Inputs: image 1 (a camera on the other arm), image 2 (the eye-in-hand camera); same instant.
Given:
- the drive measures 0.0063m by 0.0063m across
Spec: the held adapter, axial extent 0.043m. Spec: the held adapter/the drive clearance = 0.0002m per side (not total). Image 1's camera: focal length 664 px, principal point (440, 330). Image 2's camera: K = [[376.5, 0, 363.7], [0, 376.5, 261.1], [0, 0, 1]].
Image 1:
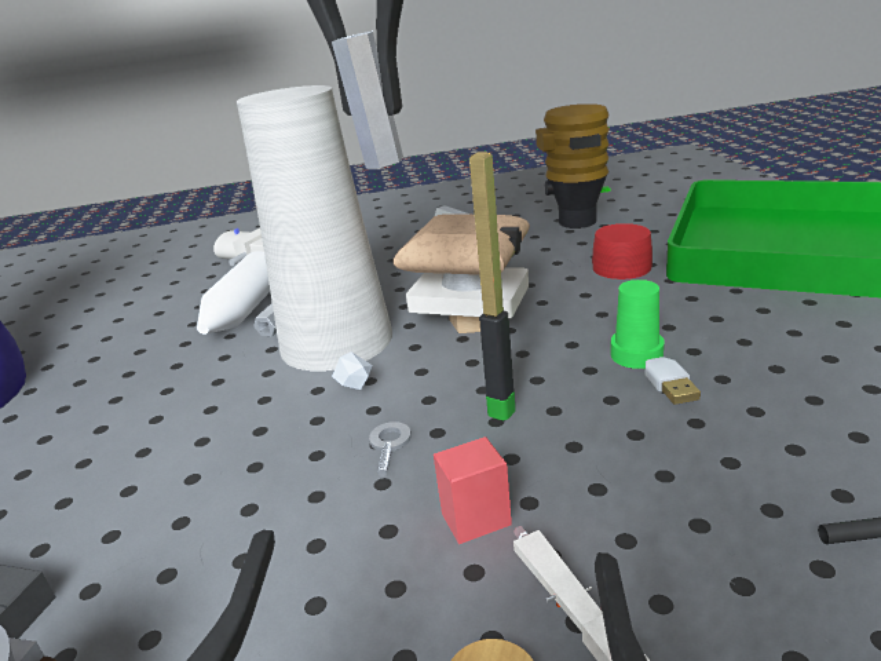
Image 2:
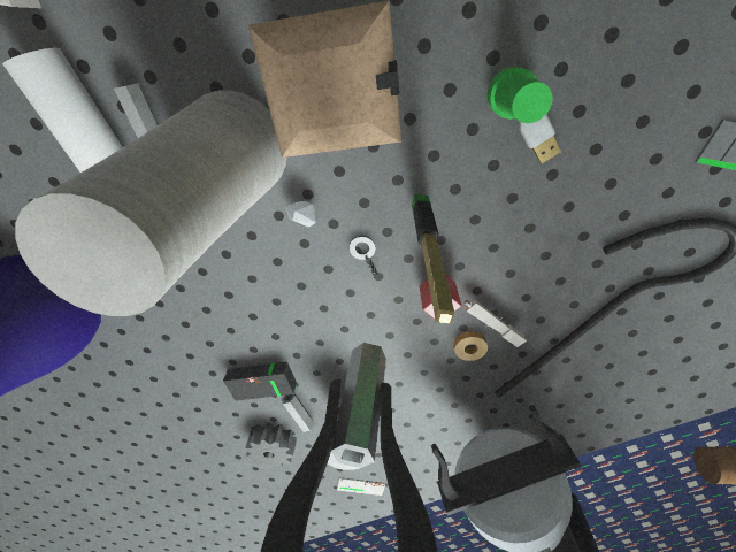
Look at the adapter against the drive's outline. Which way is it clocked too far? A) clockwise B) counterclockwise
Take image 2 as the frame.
A
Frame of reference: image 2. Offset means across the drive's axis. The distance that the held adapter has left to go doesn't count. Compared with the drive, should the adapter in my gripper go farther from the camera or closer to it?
It should go closer to the camera.
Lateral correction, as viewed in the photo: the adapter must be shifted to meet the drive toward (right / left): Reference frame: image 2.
Right
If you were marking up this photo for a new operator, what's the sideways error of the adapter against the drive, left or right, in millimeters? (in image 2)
Left, 31 mm
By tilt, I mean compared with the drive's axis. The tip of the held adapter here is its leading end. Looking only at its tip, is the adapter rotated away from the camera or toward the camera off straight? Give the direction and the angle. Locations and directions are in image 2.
Toward the camera, 2°
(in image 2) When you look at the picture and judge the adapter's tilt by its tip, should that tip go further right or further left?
The tip should go further left.
